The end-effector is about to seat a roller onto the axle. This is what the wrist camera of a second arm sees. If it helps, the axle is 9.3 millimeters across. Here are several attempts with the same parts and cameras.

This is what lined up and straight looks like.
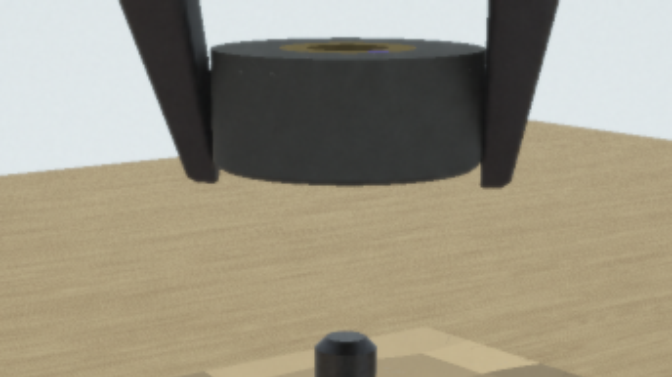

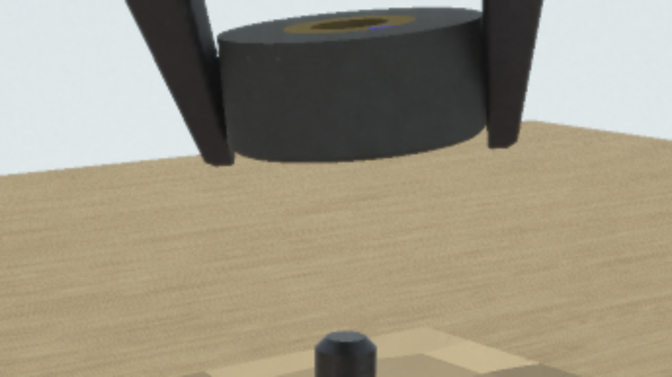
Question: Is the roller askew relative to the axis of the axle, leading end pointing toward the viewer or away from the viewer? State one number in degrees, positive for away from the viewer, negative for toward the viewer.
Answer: 2
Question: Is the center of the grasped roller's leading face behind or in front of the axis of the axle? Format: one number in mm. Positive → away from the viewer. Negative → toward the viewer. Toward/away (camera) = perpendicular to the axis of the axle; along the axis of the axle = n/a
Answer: 8.4
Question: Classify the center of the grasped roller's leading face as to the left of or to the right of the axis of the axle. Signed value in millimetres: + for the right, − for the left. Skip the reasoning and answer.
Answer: 1.5
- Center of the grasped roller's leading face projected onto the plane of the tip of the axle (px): (355, 321)

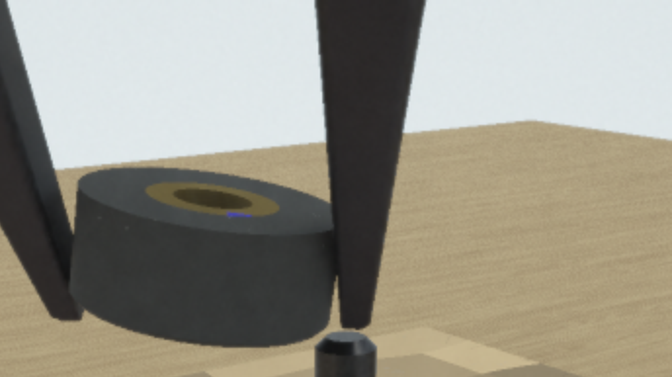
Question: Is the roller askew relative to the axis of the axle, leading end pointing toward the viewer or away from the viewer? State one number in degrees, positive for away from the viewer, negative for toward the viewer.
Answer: 2
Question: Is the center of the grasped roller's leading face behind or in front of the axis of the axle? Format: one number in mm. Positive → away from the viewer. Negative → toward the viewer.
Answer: -2.0
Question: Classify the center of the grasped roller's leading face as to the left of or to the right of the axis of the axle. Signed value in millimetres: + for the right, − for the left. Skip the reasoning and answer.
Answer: -21.4
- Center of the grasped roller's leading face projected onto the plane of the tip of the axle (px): (201, 341)

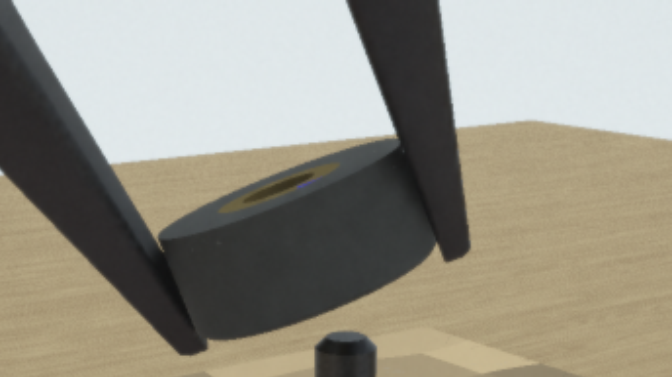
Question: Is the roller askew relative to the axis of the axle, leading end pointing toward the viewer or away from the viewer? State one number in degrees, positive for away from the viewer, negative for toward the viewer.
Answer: -2
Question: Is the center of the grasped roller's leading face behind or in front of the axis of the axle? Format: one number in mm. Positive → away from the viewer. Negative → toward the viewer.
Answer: 1.9
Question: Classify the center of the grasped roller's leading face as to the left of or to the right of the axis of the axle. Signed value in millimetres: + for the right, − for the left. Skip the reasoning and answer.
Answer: -4.3
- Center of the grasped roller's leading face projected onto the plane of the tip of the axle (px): (317, 332)

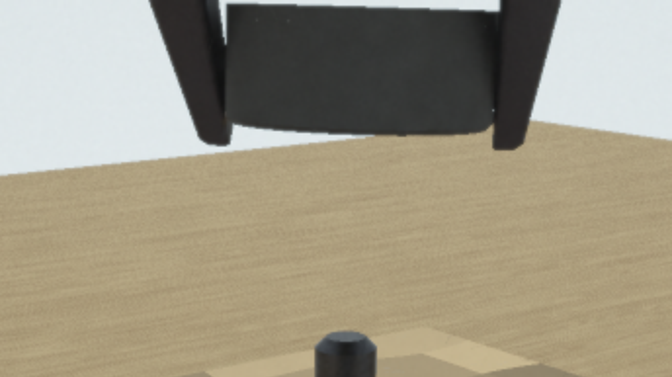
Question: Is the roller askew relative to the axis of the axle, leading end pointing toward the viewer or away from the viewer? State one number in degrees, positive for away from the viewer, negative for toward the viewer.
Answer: -3
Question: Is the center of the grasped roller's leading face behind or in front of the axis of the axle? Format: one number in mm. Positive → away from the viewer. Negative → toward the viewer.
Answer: 2.3
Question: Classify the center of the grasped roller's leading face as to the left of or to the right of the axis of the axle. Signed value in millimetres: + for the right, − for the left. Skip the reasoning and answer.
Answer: 1.6
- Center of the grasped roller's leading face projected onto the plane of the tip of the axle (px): (356, 332)

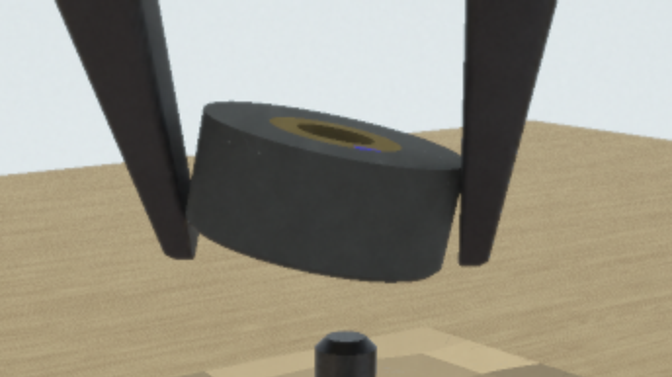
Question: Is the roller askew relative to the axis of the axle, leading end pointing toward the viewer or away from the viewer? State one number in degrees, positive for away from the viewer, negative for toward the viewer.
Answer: 1
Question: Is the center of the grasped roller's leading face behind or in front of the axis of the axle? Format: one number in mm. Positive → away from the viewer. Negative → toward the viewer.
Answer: 0.3
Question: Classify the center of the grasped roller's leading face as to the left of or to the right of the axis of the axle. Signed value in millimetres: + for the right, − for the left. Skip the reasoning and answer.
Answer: -4.8
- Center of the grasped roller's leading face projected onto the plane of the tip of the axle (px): (314, 335)

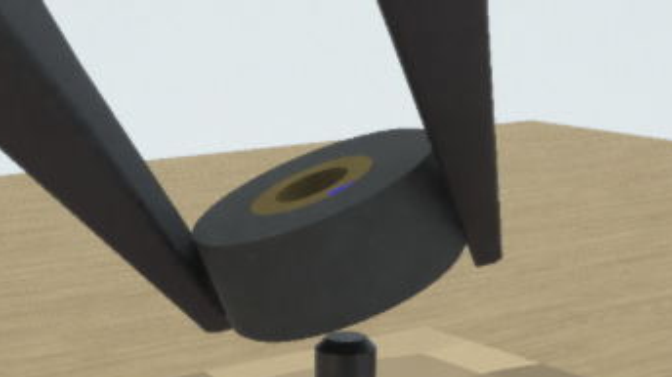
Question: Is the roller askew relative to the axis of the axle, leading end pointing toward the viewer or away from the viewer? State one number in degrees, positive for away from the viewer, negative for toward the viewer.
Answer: 7
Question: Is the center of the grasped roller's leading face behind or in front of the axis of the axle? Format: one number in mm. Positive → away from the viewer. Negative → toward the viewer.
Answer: 5.3
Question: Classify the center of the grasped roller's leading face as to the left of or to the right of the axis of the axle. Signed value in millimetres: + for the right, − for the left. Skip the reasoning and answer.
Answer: 0.5
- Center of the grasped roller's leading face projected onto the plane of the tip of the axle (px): (349, 327)

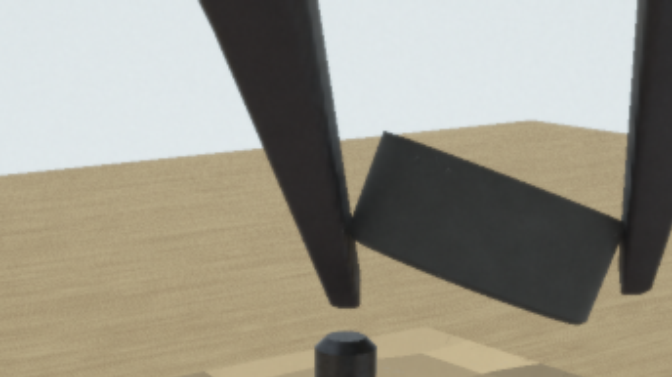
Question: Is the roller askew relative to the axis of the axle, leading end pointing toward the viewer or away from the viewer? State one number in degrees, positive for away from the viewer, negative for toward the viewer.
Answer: -9
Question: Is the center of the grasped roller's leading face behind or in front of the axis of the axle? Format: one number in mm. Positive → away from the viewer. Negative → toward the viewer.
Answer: 3.6
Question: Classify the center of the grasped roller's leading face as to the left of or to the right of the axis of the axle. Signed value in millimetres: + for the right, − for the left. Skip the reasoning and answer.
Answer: 17.5
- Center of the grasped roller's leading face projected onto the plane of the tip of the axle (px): (462, 331)
